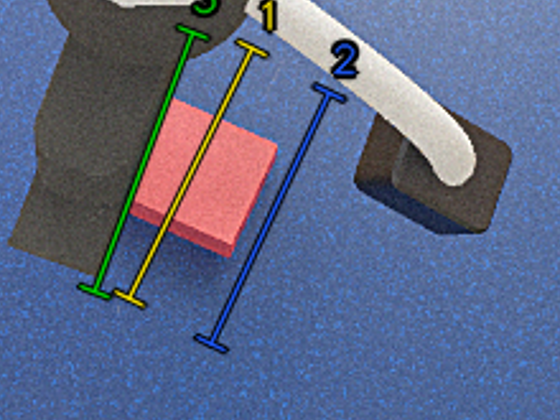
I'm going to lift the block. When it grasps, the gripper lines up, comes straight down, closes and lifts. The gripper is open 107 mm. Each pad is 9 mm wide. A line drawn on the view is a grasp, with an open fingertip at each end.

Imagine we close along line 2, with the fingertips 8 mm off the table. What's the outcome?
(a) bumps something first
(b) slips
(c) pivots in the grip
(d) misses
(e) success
d
